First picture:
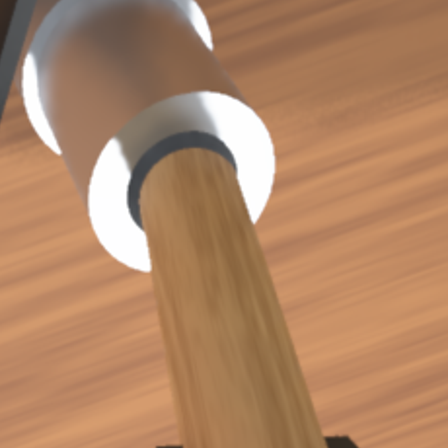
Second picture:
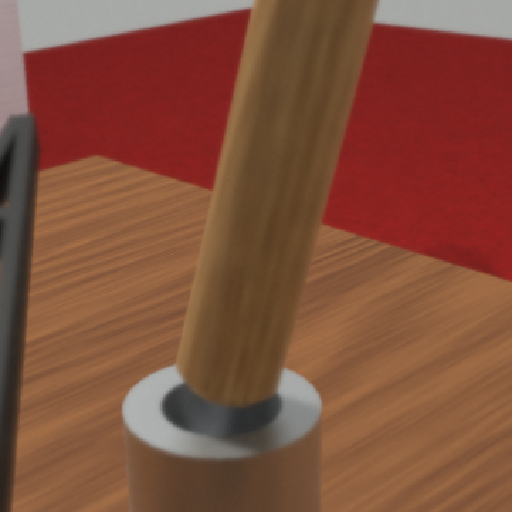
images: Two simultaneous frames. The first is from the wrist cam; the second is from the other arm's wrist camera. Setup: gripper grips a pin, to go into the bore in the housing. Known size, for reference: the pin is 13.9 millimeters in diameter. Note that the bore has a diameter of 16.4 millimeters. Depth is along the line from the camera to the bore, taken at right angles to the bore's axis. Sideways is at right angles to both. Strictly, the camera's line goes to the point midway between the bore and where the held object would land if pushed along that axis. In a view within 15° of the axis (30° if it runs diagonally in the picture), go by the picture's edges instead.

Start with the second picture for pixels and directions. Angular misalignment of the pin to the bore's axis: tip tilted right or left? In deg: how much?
left, 13 degrees
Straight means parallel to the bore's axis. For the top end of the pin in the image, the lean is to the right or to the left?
right
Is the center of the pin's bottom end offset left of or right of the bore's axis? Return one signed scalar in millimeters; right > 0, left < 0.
0.5
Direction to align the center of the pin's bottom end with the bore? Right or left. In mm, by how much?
left, 0.5 mm
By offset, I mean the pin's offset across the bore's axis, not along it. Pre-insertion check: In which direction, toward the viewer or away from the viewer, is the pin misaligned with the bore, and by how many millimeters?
Toward the viewer, 0.8 mm
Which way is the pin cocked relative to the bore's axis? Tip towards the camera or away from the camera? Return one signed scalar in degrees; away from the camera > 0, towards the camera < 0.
0
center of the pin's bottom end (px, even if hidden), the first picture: (188, 193)
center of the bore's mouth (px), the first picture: (182, 187)
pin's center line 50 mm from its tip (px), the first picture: (237, 392)
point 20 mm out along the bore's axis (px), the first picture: (227, 268)
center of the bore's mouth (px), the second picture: (221, 403)
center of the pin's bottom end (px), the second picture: (224, 387)
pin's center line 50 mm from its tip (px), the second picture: (313, 12)
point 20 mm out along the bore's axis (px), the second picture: (216, 266)
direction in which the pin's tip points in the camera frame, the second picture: [-0.18, 0.91, 0.38]
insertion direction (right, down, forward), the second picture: [0.05, 0.92, 0.38]
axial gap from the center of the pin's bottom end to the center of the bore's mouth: 3.0 mm
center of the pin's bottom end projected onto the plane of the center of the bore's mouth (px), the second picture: (225, 406)
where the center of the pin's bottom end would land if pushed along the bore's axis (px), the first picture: (182, 182)
